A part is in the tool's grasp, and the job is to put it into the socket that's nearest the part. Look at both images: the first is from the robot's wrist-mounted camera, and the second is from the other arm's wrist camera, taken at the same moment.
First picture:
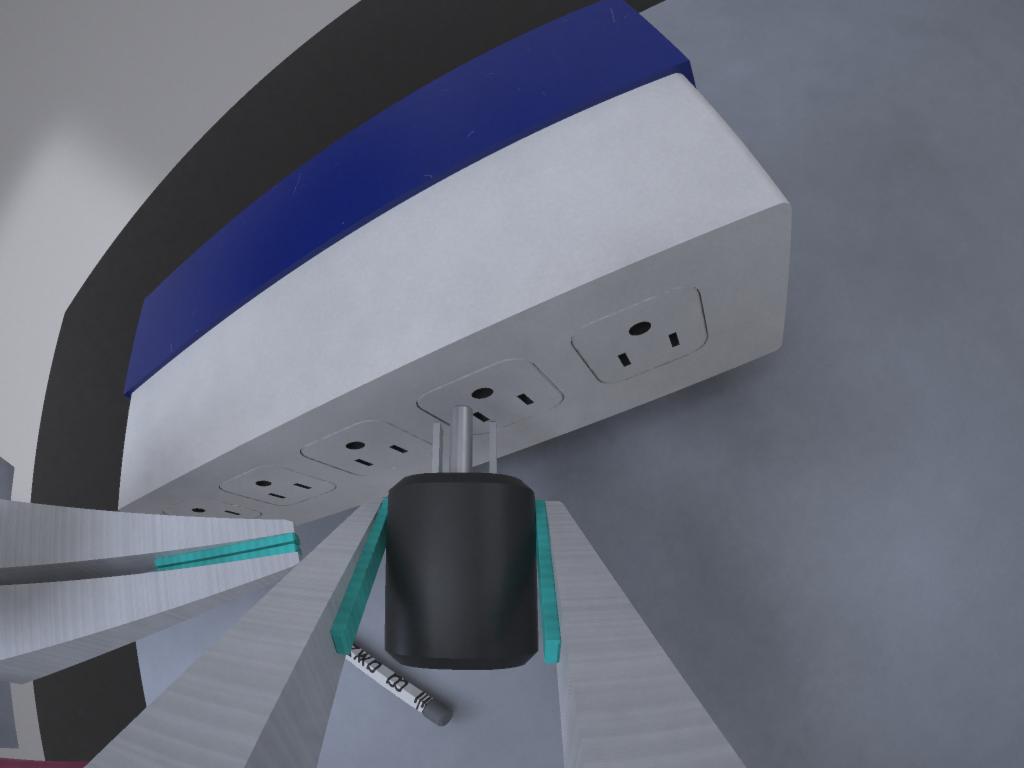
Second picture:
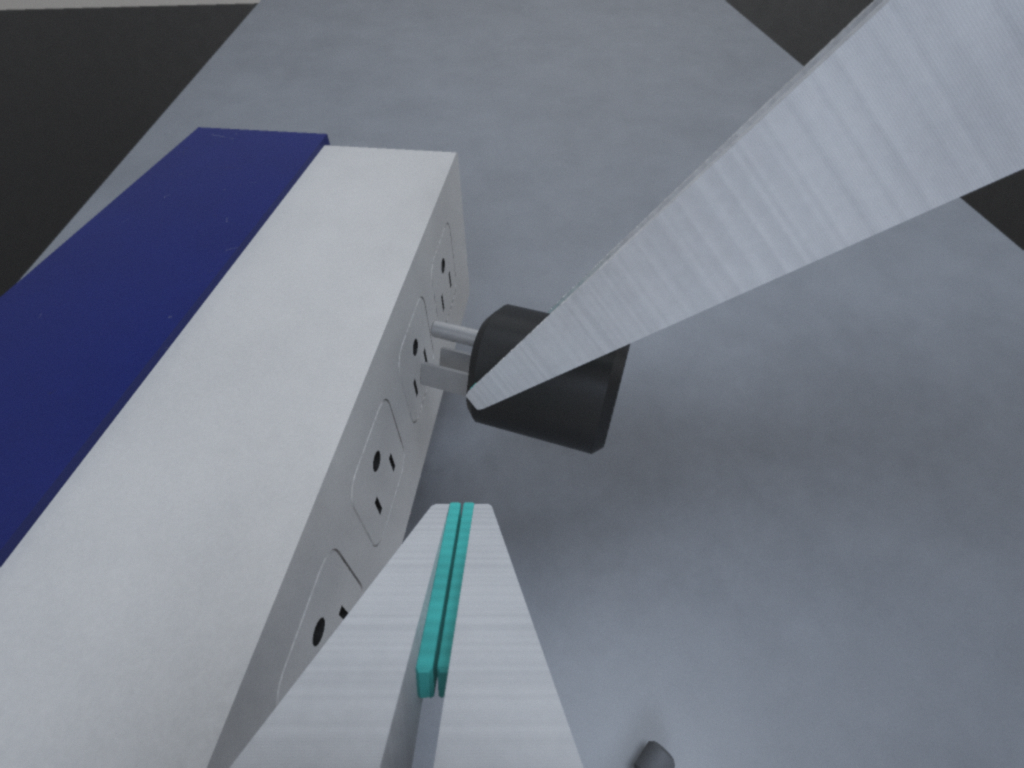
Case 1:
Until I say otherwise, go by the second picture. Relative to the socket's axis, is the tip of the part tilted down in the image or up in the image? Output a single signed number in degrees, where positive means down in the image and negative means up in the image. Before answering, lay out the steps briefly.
Tip at x=432, y=347
50 mm back along its center line: x=608, y=391
If it were straight, that would be at x=612, y=363
The difference has a component of 28.2 px down in the image
At about 3.76 px/mm, that's 28.2 / 3.76 = 7.5 mm
Its back end leans asin(7.5 / 50) = 9° that way, so its tip points up in the image
=> -9

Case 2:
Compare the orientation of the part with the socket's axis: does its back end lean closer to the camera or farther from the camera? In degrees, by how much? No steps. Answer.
closer, 8°

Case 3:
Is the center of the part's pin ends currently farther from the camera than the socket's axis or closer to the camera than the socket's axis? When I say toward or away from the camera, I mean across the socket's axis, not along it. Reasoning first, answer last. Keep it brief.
The second picture: tip at x=432, y=347, socket at x=418, y=360
The first picture: tip at x=464, y=417, socket at x=493, y=401
Let g be the gap along the axis, d the offset away from the second picture's camera, and s the offset downward in the second picture
s ≈ -4.1 mm
In the second picture it looks 3.5 mm out along the axis: 0.96 g + 0.26 d = 3.5
In the first picture it looks -7.2 mm across the axis (right is positive): 0.9 d - 0.44 s = -7.2
Solving: g = 6.4 mm, d = -10.0 mm
=> closer

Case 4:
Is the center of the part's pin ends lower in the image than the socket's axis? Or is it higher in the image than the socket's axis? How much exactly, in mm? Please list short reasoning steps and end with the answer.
Tip at x=432, y=347, socket at x=418, y=360
Gap along the axis ≈ 6.4 mm
Pushed straight in, it lands at x=409, y=345
Its miss has a component of 14.1 px up in the image
Scale that way ≈ 3.44 px/mm
Offset = 14.1 / 3.44 = 4.1 mm
=> higher, 4.1 mm

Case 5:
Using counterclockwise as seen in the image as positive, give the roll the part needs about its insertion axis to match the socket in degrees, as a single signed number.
25
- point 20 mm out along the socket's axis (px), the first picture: x=510, y=479
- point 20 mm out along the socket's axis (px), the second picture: x=484, y=366
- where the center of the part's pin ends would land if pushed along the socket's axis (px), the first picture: x=459, y=392

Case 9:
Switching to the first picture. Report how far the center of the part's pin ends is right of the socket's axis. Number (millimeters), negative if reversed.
-7.5

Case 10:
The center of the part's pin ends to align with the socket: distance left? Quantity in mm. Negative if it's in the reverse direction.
-7.5

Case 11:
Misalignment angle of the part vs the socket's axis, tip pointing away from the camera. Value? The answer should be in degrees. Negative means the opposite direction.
-5
